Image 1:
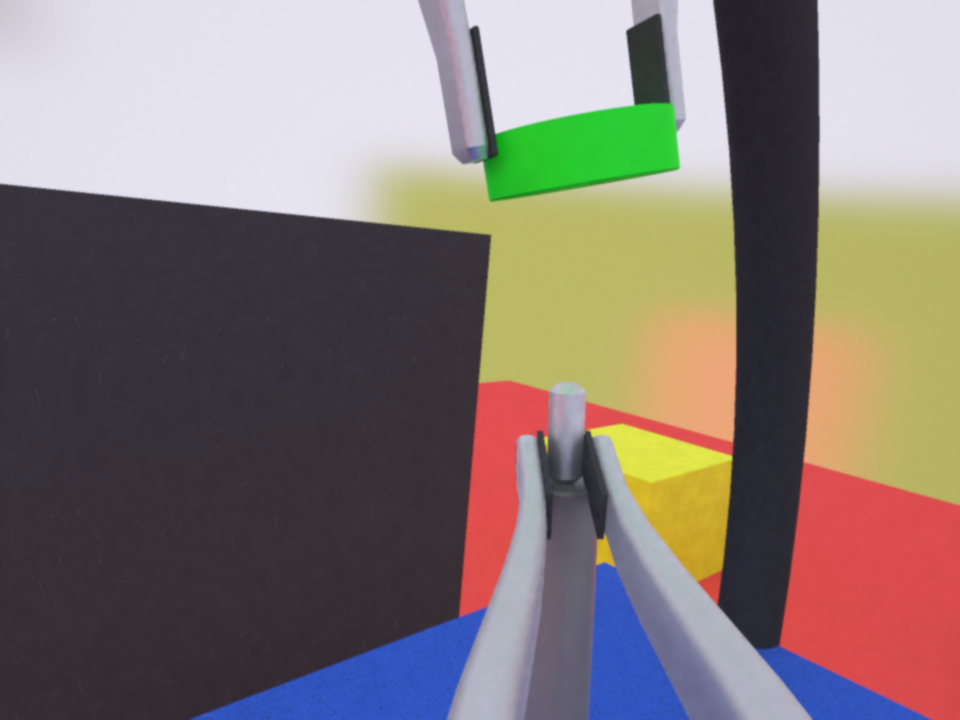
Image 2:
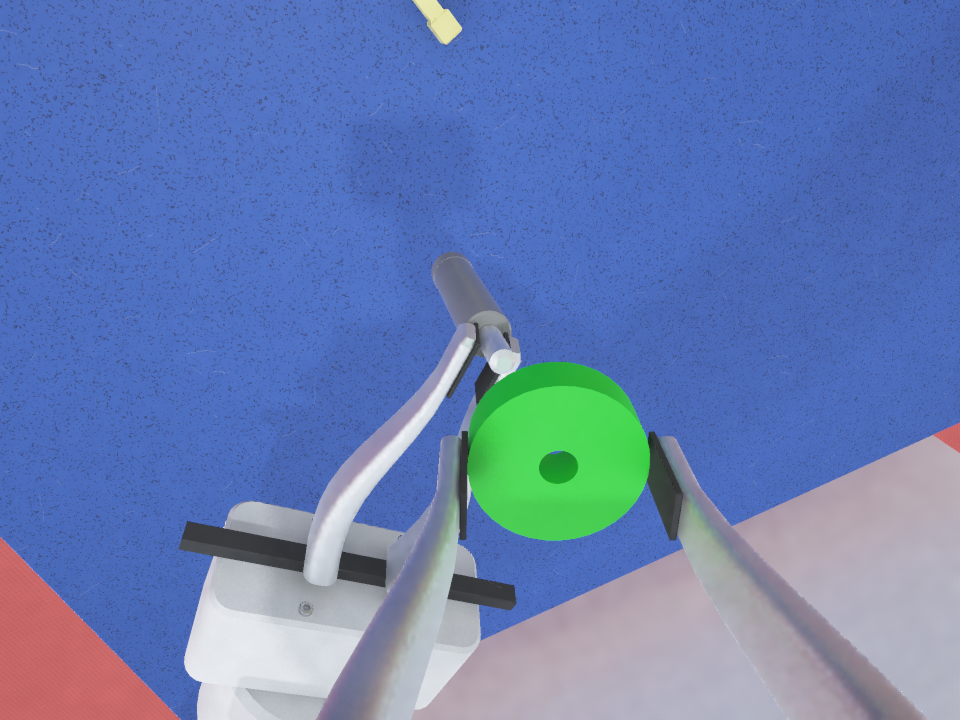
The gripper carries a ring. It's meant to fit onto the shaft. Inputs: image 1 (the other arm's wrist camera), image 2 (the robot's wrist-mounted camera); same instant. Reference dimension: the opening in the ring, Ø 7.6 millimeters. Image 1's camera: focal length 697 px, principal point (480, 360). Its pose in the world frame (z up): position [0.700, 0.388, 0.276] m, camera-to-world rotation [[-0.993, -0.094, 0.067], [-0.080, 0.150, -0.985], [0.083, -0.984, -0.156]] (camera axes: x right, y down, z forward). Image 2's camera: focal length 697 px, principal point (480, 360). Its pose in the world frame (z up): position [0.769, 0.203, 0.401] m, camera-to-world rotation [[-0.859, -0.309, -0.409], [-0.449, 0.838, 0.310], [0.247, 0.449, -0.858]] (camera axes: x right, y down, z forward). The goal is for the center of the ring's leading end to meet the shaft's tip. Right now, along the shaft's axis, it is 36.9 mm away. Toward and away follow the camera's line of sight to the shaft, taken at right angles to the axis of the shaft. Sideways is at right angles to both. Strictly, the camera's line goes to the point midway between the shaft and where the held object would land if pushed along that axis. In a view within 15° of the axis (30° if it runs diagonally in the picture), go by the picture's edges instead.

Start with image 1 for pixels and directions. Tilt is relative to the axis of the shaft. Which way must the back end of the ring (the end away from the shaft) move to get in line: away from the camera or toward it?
Away from the camera
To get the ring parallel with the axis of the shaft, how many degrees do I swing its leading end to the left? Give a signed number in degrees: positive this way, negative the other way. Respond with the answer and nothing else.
10
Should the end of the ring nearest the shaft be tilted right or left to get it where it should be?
left
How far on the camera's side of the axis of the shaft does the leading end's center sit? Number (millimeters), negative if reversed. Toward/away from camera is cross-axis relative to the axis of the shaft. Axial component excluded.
-0.7
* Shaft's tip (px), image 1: (568, 383)
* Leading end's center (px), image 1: (582, 186)
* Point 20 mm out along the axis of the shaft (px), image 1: (572, 278)
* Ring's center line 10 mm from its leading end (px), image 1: (575, 130)
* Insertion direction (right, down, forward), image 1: [-0.02, 0.99, 0.13]
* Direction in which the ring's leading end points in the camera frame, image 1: [0.16, 0.97, 0.20]
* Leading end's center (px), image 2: (552, 438)
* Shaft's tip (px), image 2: (504, 364)
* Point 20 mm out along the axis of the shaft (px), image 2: (525, 400)
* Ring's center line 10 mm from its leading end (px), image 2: (558, 465)
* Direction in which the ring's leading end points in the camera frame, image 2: [0.00, -0.42, 0.91]
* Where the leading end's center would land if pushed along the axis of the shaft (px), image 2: (509, 363)
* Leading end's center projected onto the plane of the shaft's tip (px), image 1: (574, 383)
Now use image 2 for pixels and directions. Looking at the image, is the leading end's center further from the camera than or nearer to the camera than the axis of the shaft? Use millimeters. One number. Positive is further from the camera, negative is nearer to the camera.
0.6
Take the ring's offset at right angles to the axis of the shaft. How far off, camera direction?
0.6 mm too far from the camera.
